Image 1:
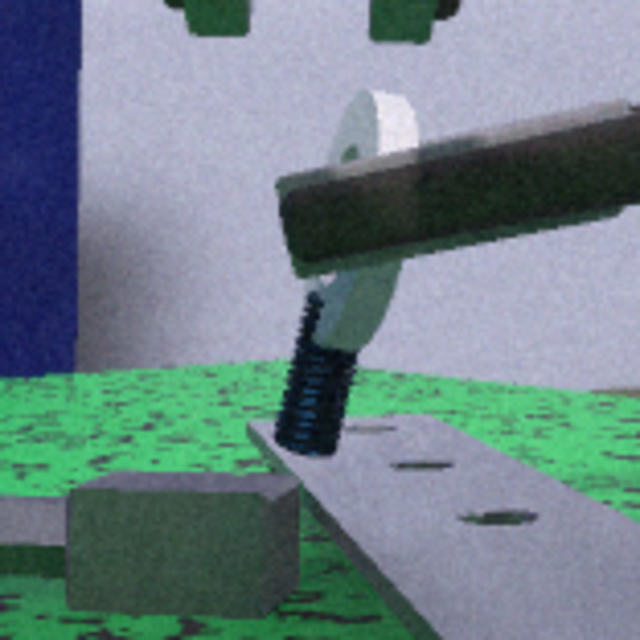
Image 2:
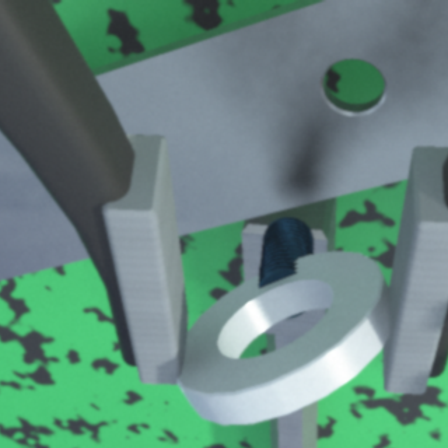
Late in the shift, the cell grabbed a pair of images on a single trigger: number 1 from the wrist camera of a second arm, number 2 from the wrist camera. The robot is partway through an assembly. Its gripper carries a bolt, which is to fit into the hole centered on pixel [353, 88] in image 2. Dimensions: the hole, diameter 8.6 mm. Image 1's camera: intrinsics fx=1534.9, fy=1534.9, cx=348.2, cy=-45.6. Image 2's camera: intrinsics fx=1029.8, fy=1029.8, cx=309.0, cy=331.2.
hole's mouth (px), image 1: (497, 516)
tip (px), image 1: (304, 445)
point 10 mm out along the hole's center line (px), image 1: (494, 420)
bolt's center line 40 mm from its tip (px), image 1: (384, 114)
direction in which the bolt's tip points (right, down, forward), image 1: [-0.23, 0.97, 0.01]
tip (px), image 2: (288, 239)
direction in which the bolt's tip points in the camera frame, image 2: [0.01, -0.52, 0.86]
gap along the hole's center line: 5.8 mm
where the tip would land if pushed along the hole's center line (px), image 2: (293, 214)
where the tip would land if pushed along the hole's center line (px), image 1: (304, 497)
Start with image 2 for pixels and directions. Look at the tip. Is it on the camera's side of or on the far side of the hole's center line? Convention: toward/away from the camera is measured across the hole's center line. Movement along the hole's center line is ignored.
far side
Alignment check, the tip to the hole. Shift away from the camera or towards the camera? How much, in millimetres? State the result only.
towards, 24.9 mm
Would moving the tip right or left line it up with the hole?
right
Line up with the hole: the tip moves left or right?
right
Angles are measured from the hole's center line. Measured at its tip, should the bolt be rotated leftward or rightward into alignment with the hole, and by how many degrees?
Rightward, 4°
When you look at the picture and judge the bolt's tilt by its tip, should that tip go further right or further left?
The tip should go further right.
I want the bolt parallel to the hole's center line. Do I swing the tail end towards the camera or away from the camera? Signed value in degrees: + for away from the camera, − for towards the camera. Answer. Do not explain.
17
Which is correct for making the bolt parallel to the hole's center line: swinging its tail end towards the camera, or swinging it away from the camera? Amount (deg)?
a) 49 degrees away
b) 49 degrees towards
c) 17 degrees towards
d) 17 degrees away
d
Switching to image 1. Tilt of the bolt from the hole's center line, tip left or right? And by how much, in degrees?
left, 15 degrees
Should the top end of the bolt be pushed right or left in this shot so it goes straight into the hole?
Left.
